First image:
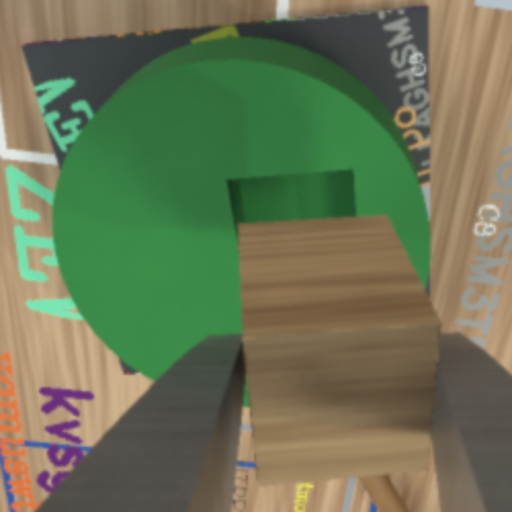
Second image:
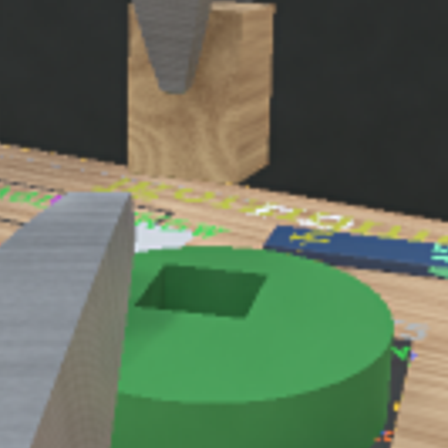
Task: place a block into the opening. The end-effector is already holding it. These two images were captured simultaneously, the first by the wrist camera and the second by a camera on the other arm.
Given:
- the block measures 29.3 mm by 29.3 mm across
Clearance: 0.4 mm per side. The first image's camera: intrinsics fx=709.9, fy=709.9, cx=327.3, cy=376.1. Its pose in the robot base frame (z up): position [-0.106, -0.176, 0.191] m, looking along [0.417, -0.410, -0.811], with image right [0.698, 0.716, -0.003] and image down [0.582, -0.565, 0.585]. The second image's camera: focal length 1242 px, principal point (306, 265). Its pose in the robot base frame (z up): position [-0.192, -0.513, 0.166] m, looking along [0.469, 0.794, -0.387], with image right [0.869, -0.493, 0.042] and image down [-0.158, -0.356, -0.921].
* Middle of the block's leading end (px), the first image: (314, 286)
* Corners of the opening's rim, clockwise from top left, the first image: (226, 179), (353, 169), (360, 282), (245, 291)
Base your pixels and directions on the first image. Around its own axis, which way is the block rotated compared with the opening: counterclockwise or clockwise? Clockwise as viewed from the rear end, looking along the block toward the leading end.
Clockwise
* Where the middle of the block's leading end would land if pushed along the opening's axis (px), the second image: (198, 281)
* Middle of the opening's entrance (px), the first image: (296, 233)
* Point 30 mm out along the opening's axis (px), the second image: (204, 185)
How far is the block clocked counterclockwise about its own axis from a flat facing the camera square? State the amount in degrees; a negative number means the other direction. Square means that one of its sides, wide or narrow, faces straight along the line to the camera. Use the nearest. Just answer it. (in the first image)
-10
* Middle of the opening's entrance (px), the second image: (203, 290)
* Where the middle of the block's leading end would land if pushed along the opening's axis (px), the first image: (317, 221)
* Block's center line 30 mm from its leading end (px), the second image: (202, 55)
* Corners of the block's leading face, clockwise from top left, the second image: (127, 173), (166, 155), (267, 164), (236, 184)
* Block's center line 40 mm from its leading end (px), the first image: (341, 399)
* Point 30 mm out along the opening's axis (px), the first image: (291, 292)
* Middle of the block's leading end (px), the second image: (199, 169)
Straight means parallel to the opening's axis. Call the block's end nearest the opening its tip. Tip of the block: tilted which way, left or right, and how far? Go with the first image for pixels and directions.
7° to the left
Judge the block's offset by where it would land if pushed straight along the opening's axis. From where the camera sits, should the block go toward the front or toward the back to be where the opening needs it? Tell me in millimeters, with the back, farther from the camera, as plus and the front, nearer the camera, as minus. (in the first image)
+3 mm
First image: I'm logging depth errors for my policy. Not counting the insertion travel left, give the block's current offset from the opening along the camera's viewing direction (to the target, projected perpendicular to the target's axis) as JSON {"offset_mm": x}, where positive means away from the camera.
{"offset_mm": -3}
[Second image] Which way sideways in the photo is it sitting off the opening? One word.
left
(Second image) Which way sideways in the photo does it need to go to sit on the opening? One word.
right
